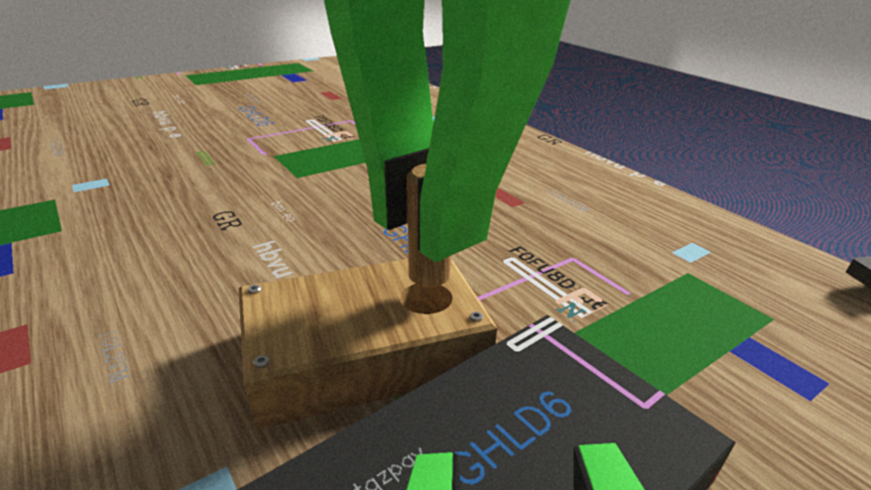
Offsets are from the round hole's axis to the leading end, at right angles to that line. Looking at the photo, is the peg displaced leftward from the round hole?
No
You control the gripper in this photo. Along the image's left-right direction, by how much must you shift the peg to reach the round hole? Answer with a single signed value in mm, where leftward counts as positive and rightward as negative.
+1.0 mm
